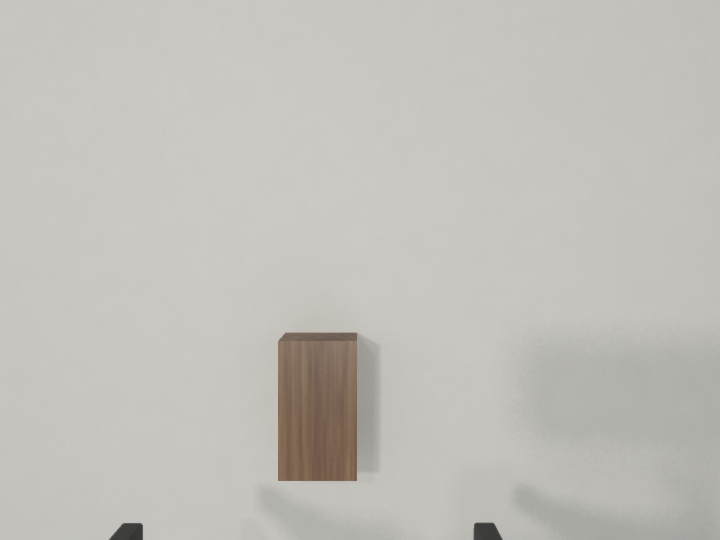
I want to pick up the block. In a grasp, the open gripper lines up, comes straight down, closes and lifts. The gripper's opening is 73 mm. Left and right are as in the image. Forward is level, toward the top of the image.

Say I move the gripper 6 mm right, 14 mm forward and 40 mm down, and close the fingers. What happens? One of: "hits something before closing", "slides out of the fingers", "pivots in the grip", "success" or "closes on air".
success
